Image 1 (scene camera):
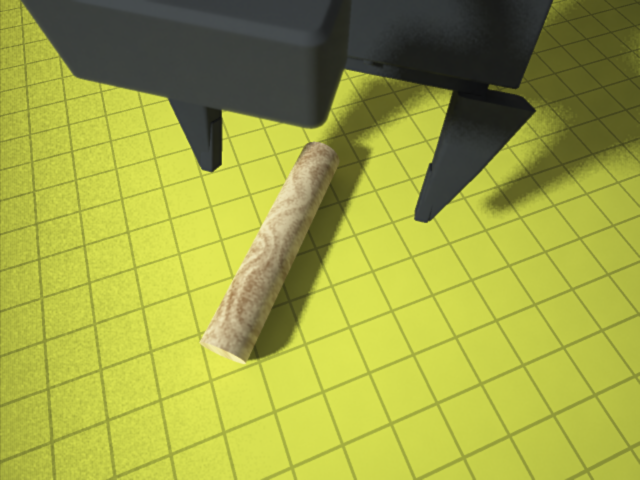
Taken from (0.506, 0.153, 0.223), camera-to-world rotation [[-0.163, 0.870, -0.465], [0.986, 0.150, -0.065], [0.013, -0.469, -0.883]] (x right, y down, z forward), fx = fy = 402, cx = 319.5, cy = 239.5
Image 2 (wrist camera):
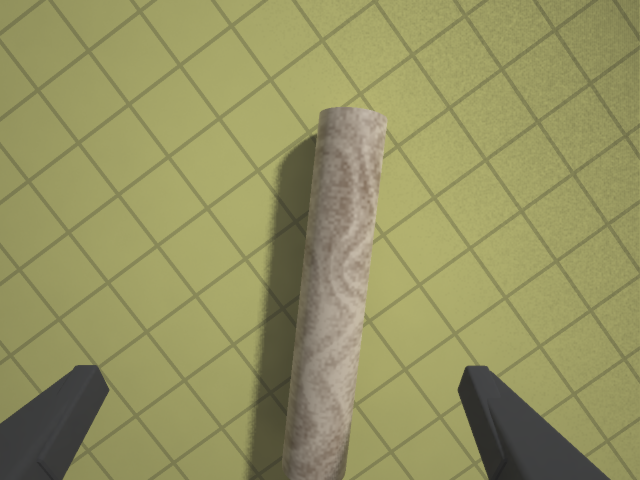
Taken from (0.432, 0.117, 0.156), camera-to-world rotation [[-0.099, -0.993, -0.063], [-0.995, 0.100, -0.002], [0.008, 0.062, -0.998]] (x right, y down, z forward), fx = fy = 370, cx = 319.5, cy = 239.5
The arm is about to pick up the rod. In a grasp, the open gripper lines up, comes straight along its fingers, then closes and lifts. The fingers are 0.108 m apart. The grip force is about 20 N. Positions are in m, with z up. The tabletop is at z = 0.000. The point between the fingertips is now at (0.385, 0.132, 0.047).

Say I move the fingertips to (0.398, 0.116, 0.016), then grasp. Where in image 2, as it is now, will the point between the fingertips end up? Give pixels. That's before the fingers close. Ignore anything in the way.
(328, 305)

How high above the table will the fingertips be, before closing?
0.016 m

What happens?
It's held firmly, and lifts cleanly.

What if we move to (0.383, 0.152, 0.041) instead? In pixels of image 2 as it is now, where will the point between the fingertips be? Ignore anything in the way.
(221, 381)

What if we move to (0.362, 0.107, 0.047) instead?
(370, 441)

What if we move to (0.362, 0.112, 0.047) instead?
(355, 442)

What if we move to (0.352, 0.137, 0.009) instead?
(288, 417)

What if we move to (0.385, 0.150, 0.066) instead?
(202, 418)
